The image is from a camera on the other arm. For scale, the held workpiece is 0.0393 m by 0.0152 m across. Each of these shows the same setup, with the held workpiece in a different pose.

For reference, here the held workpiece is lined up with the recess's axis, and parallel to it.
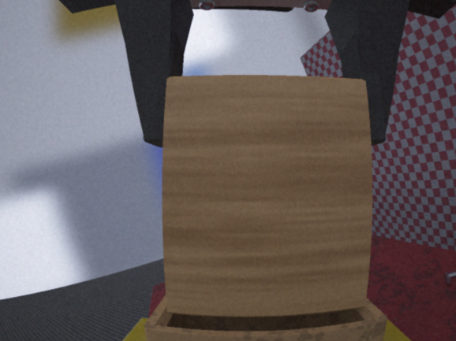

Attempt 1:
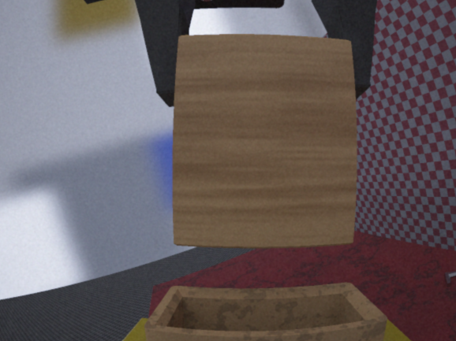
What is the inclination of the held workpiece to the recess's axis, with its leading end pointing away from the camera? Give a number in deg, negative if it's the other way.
4

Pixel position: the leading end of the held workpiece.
(263, 238)

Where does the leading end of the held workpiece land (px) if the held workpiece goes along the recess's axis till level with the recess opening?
(262, 293)

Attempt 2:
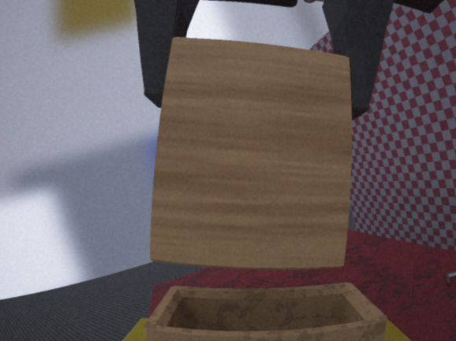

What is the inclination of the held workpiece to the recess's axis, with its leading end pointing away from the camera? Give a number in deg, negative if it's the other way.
-1

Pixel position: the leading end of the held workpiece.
(246, 259)

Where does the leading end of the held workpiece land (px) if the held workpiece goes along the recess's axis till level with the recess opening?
(246, 302)

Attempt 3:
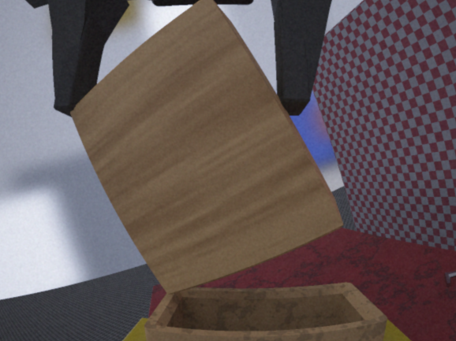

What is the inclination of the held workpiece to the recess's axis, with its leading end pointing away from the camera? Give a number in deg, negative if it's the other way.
7

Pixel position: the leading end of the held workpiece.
(253, 252)

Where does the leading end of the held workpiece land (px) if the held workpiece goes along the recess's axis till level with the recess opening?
(252, 307)

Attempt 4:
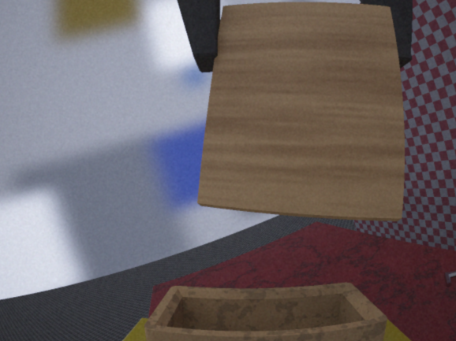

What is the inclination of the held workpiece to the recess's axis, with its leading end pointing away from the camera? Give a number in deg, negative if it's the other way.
-3

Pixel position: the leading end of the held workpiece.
(299, 213)

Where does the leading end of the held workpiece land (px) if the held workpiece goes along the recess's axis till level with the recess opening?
(296, 306)

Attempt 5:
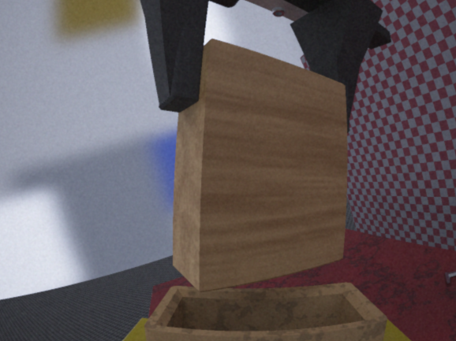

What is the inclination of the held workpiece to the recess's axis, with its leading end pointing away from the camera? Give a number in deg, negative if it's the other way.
0

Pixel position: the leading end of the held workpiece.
(264, 267)

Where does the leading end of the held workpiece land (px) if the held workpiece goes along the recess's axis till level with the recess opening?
(264, 296)

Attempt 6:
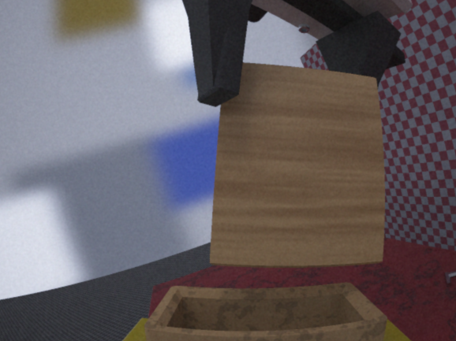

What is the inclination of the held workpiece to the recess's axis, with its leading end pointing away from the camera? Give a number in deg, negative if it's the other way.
-7

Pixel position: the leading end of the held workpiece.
(294, 261)

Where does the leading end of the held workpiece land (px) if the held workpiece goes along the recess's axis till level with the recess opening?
(293, 293)

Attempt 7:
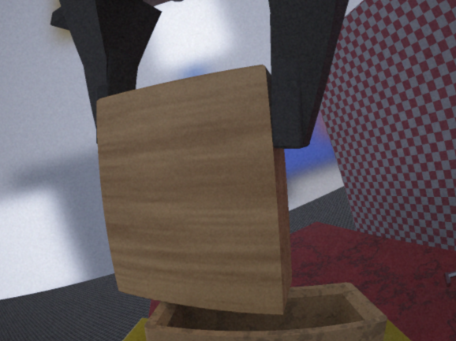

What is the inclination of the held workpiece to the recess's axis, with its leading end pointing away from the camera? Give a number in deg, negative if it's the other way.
5

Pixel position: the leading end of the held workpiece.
(203, 291)

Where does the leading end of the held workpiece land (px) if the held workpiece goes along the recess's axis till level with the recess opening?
(203, 299)
